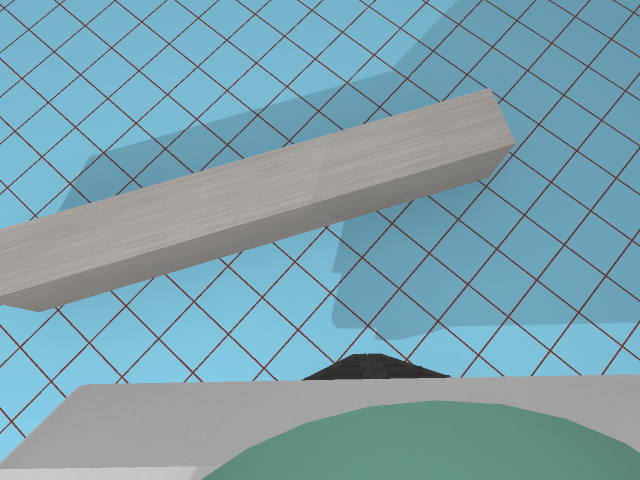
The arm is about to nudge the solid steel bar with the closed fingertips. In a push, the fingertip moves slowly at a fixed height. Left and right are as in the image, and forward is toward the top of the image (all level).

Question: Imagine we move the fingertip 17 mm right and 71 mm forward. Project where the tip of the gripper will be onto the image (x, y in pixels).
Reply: (411, 137)

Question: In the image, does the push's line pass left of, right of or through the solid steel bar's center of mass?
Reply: Right of it

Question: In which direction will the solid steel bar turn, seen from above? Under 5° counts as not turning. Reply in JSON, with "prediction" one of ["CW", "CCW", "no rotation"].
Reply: {"prediction": "CCW"}

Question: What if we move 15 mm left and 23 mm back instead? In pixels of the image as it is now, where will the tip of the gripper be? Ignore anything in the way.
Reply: (313, 450)

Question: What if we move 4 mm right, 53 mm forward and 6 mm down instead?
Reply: (372, 197)
